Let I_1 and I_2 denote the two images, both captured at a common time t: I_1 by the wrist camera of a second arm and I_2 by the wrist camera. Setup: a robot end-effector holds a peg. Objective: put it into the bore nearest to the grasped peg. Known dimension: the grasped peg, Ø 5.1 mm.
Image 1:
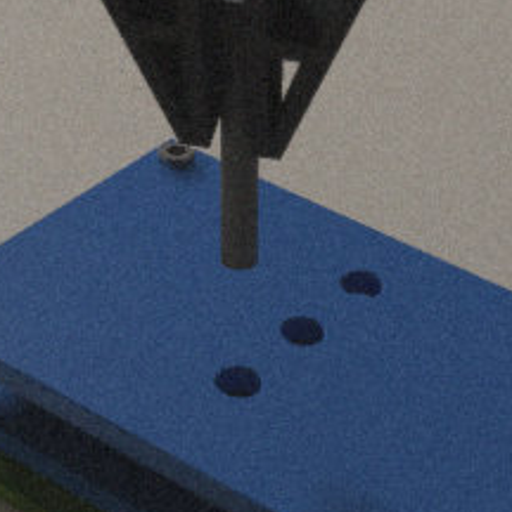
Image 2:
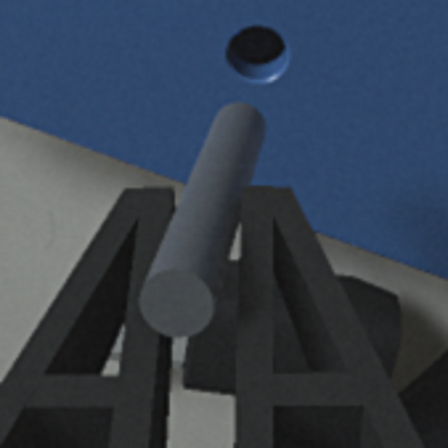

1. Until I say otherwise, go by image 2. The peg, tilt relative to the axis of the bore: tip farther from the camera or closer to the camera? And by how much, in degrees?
farther, 9.1°

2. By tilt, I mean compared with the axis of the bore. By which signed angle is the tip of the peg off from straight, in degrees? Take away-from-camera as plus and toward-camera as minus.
+9.1°

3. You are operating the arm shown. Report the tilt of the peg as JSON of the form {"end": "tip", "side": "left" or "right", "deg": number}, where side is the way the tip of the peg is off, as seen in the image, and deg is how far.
{"end": "tip", "side": "right", "deg": 5.8}

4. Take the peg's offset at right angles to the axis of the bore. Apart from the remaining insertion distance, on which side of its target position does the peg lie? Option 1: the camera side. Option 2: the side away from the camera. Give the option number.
1

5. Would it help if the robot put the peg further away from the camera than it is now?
Yes

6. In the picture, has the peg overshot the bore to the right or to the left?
It has overshot to the left.

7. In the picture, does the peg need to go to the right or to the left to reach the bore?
It needs to go to the right.
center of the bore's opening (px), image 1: (239, 381)
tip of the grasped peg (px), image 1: (239, 262)
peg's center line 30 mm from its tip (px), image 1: (239, 41)
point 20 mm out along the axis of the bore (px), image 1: (247, 265)
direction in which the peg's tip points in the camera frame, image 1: [0.01, 0.84, 0.55]
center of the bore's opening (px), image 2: (257, 54)
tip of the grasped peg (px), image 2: (239, 127)
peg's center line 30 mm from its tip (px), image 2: (189, 266)
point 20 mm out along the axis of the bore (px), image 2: (255, 144)
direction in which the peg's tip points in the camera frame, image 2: [0.10, -0.29, 0.95]
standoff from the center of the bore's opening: 19.3 mm
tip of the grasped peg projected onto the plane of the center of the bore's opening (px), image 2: (243, 42)
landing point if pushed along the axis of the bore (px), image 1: (231, 373)
